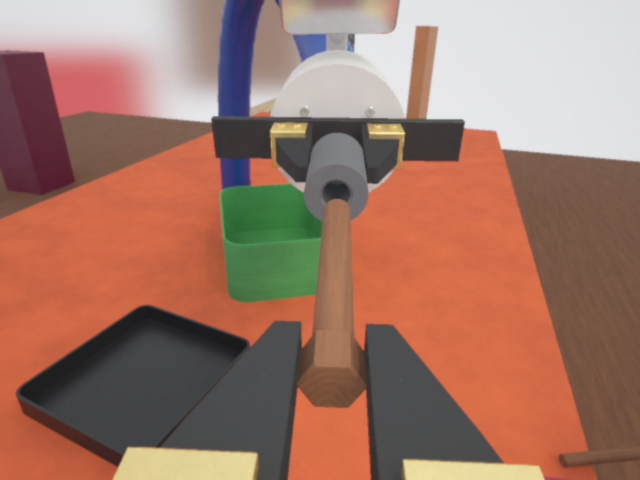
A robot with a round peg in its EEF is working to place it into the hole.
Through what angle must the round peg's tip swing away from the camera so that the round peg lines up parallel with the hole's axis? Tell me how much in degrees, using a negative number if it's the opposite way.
0
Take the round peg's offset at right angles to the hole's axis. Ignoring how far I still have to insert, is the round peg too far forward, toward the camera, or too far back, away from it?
It's too far forward.
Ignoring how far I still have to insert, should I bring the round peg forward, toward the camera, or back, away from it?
I should bring it back.
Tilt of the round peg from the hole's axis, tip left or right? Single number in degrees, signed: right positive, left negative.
0
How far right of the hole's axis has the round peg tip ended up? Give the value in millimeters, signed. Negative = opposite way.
0
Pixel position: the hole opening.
[336, 195]
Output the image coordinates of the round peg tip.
[336, 210]
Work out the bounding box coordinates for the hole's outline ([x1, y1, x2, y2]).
[322, 182, 350, 208]
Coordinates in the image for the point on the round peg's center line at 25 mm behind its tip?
[335, 247]
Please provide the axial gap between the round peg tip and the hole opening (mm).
20
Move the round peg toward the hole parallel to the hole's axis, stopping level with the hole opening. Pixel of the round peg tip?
[337, 188]
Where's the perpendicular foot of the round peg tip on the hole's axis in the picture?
[335, 218]
